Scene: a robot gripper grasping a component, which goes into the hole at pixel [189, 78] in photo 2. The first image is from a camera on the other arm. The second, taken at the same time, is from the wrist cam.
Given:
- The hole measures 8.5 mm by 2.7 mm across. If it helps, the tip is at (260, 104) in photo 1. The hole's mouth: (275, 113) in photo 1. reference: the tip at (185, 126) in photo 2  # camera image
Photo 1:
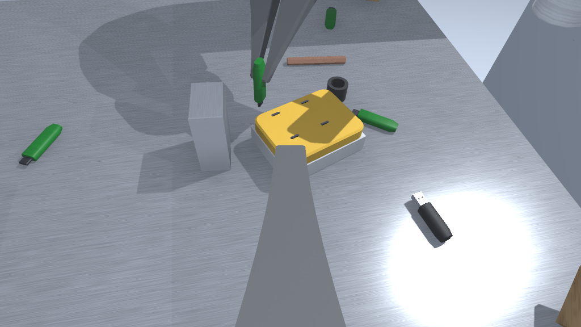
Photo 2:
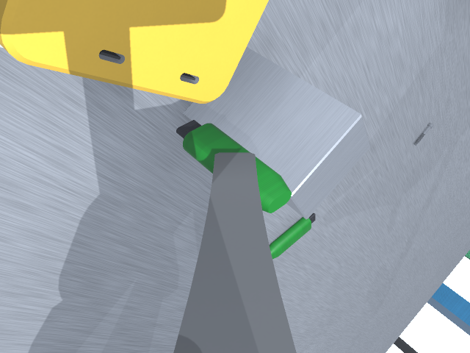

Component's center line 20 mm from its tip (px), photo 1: (259, 86)
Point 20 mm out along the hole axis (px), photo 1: (275, 96)
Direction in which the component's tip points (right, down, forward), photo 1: [-0.03, 0.61, 0.79]
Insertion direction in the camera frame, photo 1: [-0.04, 0.61, 0.79]
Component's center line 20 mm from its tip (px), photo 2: (222, 156)
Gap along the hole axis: 1.5 mm
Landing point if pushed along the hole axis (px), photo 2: (182, 124)
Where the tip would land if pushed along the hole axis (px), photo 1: (260, 105)
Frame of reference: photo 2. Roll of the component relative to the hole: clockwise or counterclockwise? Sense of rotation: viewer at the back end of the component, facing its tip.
Counterclockwise
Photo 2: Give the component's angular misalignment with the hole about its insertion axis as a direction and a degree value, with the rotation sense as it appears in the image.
anticlockwise 35 deg
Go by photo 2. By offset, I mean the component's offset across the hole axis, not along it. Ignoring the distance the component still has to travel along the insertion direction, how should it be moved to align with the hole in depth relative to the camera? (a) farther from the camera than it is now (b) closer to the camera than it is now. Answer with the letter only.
b
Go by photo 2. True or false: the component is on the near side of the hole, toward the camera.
False
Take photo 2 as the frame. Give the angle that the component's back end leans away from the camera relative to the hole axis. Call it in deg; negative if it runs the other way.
0
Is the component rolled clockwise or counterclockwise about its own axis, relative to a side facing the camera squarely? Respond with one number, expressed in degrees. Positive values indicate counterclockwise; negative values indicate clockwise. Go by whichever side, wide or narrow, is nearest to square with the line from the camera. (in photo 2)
-34
